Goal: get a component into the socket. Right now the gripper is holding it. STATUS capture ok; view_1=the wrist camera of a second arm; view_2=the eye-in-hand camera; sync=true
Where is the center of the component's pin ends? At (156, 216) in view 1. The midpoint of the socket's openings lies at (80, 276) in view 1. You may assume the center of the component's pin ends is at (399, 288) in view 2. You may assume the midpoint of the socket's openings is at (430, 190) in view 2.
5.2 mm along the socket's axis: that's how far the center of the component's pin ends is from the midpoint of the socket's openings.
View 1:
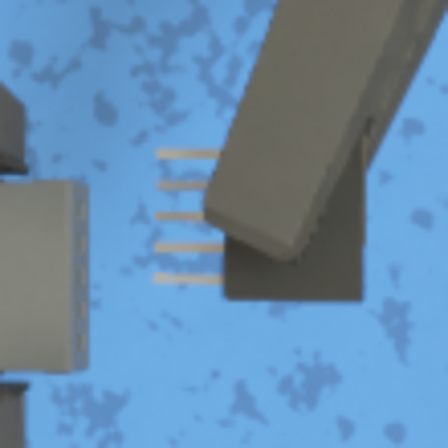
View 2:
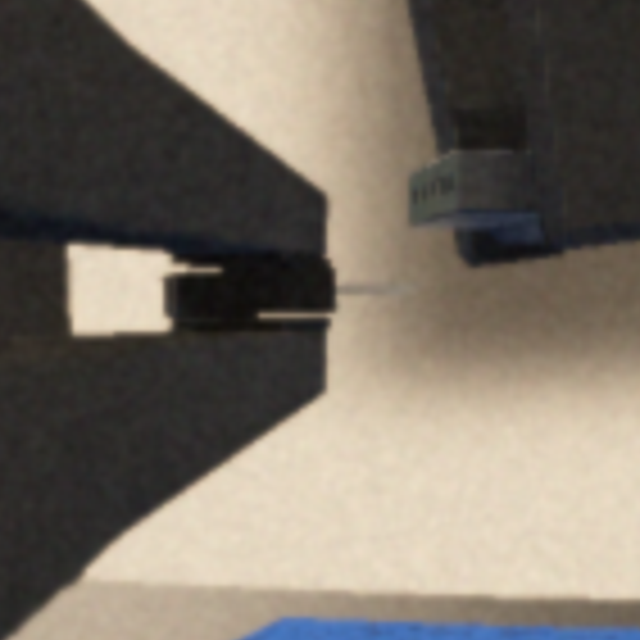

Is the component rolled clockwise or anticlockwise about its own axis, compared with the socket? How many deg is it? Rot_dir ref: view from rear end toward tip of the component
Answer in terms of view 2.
clockwise, 2°

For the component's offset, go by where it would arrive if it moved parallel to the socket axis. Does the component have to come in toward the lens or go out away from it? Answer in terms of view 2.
out

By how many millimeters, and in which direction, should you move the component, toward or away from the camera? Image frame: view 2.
7.7 mm away from the camera

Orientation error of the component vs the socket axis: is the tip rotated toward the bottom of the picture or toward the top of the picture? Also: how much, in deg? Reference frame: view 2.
up, 2°
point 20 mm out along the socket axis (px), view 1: (264, 276)
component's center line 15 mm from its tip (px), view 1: (287, 217)
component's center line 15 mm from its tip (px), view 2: (253, 292)
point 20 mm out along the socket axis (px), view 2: (246, 186)
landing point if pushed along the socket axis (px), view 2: (448, 289)
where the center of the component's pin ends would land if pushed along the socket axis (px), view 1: (112, 217)

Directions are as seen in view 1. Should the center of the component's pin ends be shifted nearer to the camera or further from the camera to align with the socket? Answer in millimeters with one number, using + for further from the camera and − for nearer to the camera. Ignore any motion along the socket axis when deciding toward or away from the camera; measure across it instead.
-11.1

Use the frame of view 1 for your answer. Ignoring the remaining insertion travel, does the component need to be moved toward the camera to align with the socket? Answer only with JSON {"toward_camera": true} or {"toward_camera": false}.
{"toward_camera": true}
